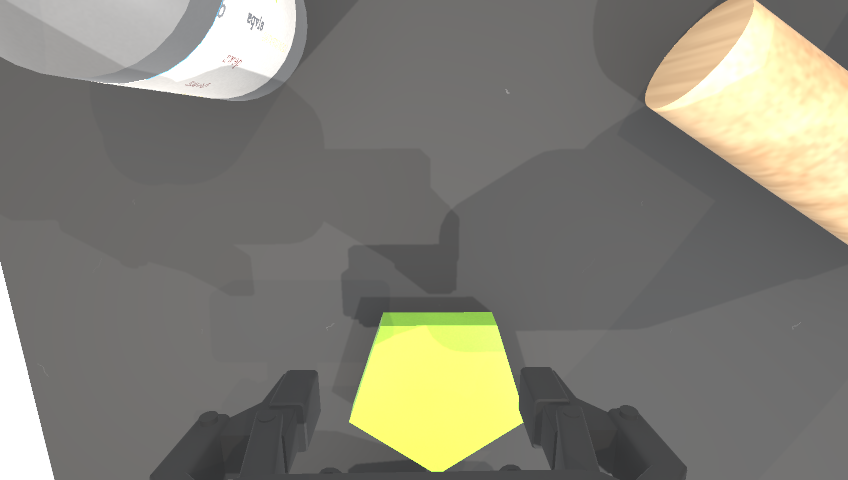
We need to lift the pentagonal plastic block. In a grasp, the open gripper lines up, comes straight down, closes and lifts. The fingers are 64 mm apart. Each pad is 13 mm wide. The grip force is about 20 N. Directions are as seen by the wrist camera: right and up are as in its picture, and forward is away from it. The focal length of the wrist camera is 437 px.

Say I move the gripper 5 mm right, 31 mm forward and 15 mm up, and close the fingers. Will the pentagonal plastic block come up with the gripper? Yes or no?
Yes

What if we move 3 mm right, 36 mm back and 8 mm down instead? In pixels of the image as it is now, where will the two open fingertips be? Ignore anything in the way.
(294, 475) and (561, 471)
